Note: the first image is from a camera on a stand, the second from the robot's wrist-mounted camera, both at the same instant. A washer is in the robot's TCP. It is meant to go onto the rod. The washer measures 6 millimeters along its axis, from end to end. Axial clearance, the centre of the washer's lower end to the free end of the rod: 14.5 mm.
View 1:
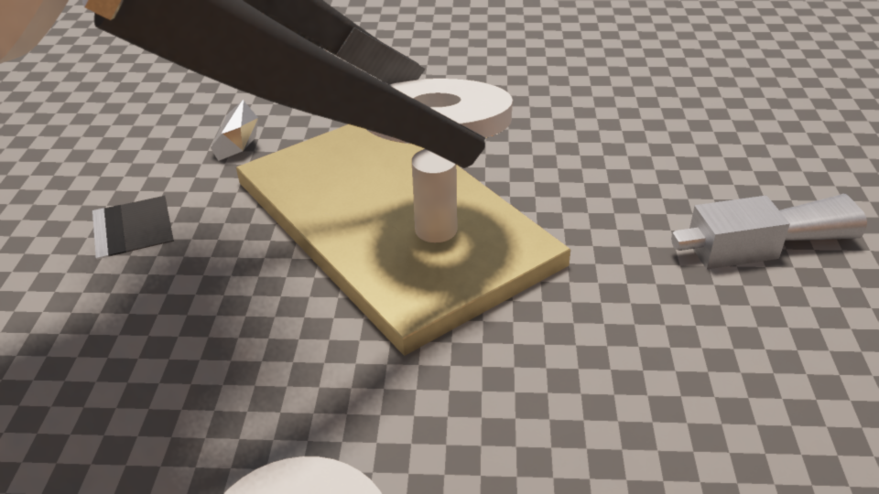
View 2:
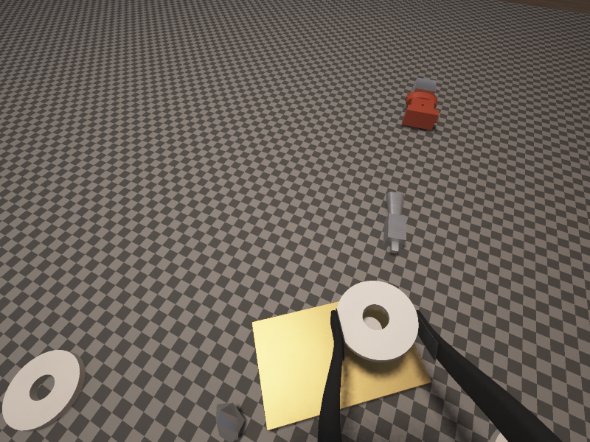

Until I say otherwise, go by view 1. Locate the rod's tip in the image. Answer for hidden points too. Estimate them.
[434, 159]
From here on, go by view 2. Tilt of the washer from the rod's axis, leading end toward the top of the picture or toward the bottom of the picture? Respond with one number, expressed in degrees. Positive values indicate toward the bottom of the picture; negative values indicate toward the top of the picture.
5
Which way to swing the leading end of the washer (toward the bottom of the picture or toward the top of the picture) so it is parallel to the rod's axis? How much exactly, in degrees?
up, 5°
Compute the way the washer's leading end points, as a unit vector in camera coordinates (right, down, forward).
[0.20, 0.61, 0.77]
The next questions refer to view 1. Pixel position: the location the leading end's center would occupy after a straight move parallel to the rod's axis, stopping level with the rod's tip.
[438, 158]
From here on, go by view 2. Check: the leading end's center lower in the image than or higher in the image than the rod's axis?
higher
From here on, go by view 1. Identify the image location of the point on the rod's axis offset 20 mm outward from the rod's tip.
[432, 105]
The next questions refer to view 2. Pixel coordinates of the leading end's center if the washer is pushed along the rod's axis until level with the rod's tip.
[369, 325]
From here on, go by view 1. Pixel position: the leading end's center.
[436, 119]
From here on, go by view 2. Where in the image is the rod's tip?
[370, 328]
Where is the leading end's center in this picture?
[375, 320]
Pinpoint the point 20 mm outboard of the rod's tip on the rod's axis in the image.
[378, 320]
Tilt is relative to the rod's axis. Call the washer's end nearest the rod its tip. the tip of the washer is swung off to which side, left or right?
right
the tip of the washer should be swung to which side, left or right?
left
